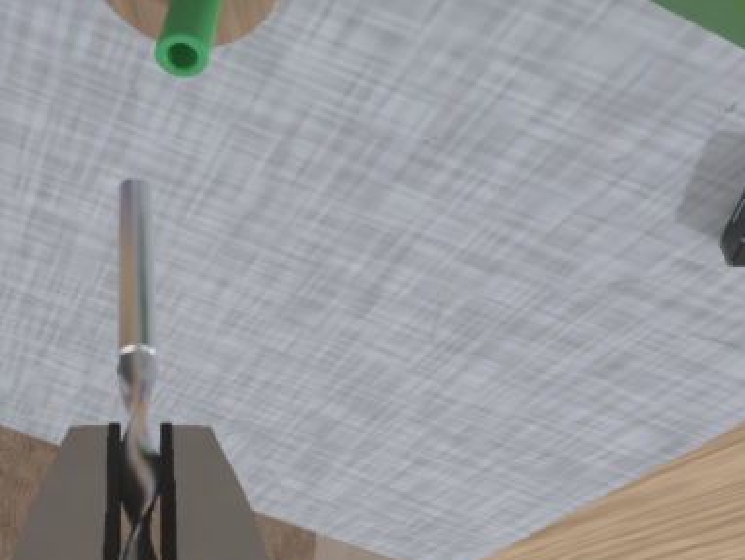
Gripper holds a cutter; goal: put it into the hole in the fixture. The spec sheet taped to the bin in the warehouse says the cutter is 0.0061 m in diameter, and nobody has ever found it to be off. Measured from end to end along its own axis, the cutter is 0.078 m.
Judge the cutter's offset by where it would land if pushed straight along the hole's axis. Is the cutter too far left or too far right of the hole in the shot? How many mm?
Left, 2 mm

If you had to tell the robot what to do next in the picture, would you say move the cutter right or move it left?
I'd say move it right.

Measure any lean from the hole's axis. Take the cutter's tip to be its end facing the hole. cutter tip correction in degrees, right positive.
12

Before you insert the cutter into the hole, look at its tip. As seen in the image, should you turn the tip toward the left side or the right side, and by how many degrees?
The right side, 12 degrees

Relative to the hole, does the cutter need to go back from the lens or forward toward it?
Forward toward the lens, 2 mm.

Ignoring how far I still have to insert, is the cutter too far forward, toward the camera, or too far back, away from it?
It's too far back.

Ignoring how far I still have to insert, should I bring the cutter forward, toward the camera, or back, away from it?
I should bring it forward.
